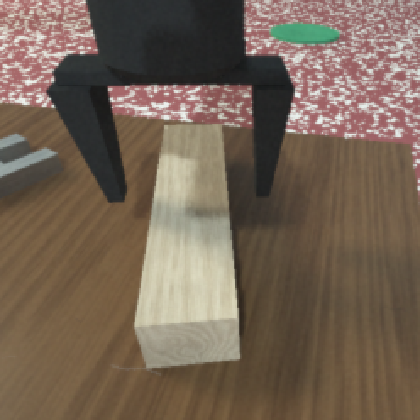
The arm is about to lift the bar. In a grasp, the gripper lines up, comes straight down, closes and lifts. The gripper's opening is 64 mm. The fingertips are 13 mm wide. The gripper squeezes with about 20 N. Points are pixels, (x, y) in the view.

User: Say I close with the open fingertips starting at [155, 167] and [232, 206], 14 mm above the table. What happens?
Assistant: A finger hits the bar on the way in.
